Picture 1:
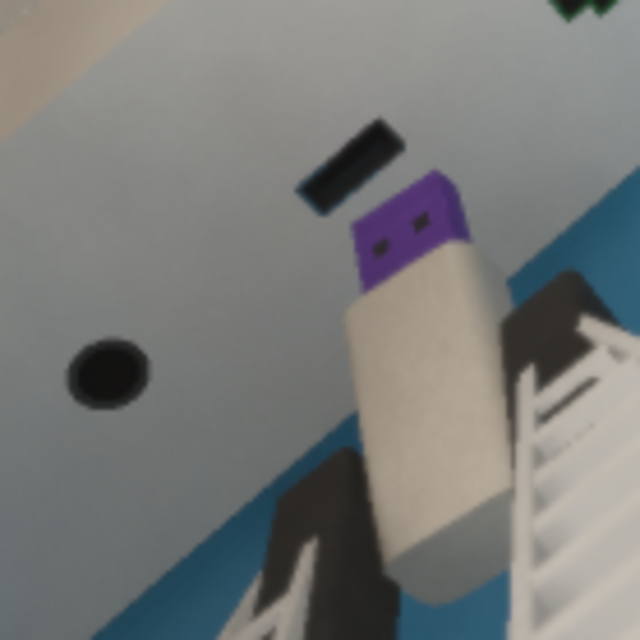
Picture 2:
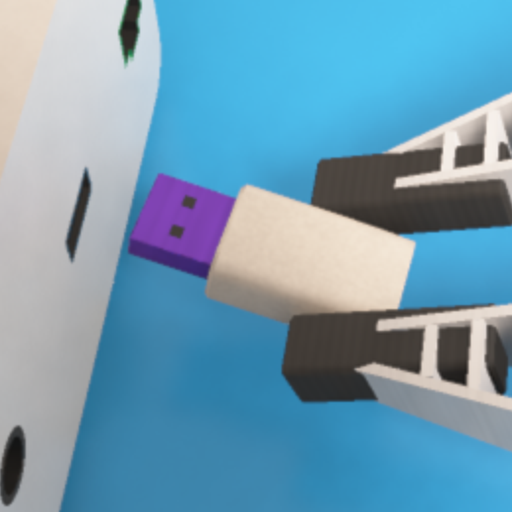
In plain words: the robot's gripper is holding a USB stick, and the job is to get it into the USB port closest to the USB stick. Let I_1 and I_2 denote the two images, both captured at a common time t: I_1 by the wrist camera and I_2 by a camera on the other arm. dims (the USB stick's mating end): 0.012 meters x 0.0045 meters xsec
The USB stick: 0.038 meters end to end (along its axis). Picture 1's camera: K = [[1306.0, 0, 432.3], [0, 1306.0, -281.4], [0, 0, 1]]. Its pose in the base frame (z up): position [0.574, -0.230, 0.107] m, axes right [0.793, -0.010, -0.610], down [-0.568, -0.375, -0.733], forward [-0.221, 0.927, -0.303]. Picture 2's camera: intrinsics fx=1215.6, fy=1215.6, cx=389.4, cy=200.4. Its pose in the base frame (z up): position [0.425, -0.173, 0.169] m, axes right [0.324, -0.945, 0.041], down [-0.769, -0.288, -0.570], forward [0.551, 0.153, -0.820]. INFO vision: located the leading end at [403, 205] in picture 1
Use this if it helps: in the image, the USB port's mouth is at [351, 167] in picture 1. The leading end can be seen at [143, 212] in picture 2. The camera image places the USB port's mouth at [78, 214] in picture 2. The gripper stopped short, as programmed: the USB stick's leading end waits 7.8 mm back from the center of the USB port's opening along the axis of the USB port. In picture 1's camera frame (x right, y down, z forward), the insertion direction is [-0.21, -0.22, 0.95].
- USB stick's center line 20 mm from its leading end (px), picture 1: [438, 362]
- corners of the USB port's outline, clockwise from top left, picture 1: [297, 189], [378, 120], [403, 146], [323, 214]
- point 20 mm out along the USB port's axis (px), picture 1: [381, 274]
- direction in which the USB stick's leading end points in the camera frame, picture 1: [-0.19, -0.45, 0.87]
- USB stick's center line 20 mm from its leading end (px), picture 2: [277, 257]
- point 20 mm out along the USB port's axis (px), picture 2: [223, 225]
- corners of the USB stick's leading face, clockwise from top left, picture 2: [158, 171], [156, 188], [127, 254], [128, 237]
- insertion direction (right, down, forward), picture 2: [-1.00, -0.08, 0.01]
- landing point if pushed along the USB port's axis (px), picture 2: [88, 207]
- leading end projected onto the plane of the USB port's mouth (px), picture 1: [391, 167]
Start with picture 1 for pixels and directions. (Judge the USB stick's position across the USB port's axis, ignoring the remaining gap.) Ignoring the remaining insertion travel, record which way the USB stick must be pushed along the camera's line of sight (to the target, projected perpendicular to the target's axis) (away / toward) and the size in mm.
Toward, 2 mm
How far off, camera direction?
2 mm too far from the camera.
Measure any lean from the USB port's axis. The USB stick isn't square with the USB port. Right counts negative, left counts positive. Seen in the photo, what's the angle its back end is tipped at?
4°
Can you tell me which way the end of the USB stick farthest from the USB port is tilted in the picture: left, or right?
Left
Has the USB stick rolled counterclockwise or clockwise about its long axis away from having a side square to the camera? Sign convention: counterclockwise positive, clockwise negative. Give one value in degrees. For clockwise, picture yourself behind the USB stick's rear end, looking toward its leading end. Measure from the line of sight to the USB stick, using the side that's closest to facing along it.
26
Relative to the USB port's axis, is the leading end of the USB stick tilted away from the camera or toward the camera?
toward
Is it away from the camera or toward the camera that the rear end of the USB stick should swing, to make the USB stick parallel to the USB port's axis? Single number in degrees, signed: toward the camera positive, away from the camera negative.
14
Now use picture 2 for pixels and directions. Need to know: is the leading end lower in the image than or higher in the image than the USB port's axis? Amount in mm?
1 mm higher
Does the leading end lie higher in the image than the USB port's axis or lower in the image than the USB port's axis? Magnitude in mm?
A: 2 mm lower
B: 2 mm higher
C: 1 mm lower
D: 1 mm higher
D
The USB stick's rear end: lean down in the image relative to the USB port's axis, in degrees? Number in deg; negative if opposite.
14
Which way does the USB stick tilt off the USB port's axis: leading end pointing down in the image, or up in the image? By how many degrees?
14 degrees up
